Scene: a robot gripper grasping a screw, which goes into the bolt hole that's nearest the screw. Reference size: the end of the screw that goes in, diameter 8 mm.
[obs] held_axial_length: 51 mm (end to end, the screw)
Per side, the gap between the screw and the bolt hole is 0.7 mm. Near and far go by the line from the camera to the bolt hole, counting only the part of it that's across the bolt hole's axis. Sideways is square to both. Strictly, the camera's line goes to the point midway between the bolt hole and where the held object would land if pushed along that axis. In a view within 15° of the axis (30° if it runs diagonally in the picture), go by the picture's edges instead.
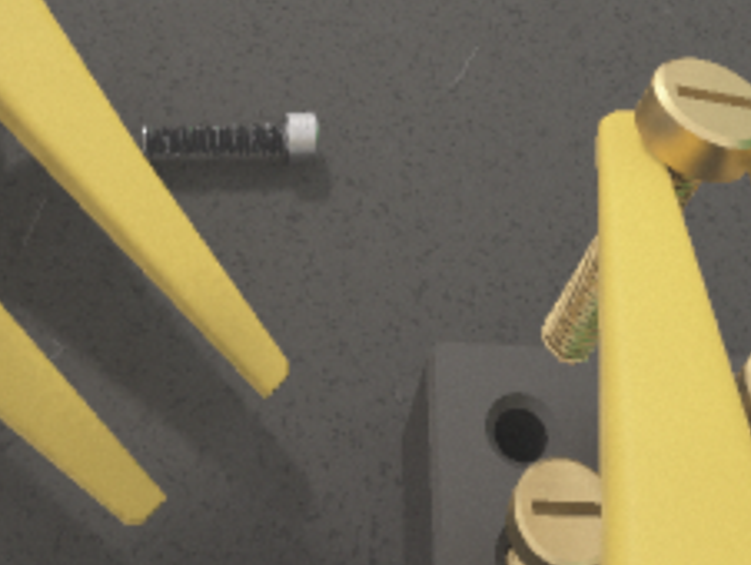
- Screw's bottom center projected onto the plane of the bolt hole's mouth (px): (522,429)
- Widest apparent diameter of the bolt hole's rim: 59 px
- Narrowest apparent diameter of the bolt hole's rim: 50 px
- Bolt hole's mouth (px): (523,430)
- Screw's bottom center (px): (565,340)
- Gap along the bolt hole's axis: 30.4 mm
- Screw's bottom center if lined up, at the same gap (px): (566,341)

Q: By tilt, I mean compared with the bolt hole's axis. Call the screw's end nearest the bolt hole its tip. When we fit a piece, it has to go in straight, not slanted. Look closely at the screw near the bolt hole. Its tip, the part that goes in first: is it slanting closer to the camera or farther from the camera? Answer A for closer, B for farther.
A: A

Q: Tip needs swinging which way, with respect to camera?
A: Away from the camera.

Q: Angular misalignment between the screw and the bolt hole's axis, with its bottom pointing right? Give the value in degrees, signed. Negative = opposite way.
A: -3.5
